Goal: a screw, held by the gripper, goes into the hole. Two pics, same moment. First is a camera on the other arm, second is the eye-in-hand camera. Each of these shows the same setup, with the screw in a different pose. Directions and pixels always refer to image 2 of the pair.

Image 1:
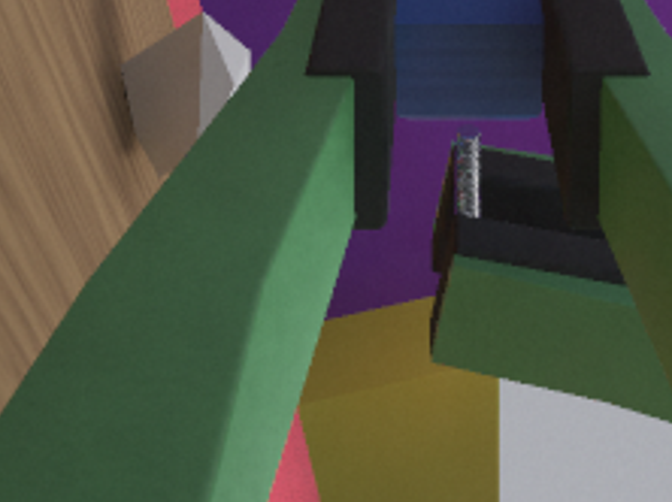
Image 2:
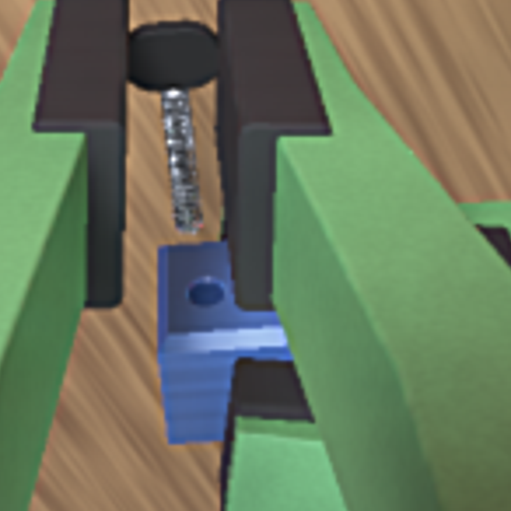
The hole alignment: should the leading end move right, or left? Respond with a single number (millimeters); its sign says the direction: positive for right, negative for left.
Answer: 1
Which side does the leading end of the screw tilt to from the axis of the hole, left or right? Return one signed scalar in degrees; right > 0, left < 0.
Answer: 0
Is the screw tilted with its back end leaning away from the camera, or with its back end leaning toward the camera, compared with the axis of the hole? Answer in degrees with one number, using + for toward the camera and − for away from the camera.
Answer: 0
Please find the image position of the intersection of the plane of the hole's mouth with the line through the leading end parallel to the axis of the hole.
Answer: [195, 288]
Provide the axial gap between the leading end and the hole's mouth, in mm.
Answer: 11 mm

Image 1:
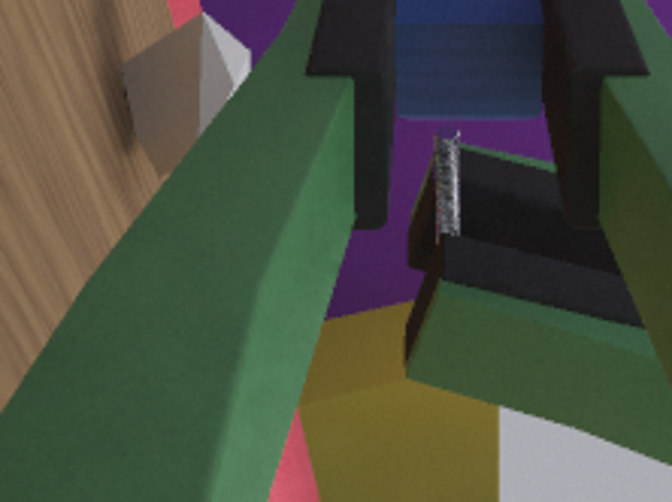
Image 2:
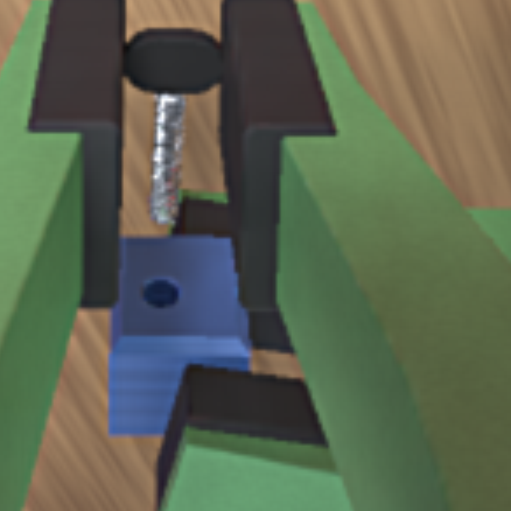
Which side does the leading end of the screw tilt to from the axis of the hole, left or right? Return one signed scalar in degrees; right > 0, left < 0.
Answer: -2
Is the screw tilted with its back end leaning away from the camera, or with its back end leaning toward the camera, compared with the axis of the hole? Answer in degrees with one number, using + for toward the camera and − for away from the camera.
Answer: 1
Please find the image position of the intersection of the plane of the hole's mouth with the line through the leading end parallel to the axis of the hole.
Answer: [161, 267]
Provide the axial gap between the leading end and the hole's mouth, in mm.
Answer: 10 mm

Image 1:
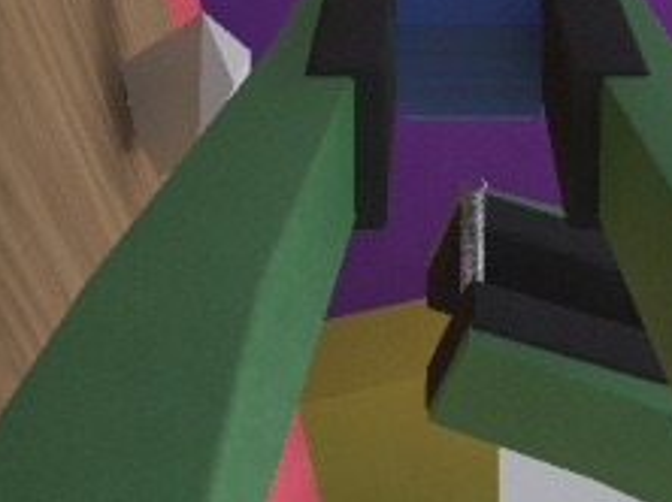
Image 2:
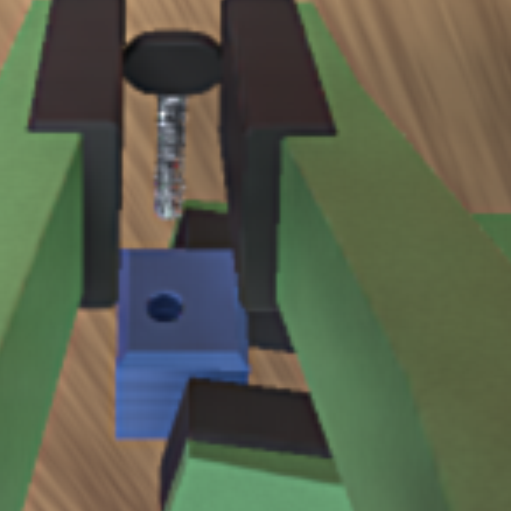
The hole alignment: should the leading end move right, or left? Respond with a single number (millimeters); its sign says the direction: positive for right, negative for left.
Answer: 0
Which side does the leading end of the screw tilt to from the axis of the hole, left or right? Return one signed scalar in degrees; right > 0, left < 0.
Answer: 0
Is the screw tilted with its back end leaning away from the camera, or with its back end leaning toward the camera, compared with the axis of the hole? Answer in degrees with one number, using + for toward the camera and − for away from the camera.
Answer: 0
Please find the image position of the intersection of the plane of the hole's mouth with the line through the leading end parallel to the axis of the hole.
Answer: [165, 306]
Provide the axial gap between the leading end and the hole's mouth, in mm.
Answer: 20 mm
